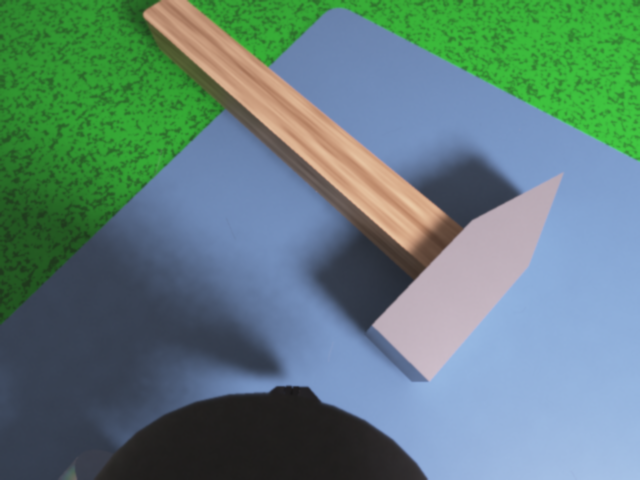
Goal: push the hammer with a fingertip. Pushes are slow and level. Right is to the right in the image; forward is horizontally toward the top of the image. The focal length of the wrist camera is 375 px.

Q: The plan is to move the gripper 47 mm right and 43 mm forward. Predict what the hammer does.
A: It slides along with almost no turn.

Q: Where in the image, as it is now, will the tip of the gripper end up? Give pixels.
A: (414, 273)
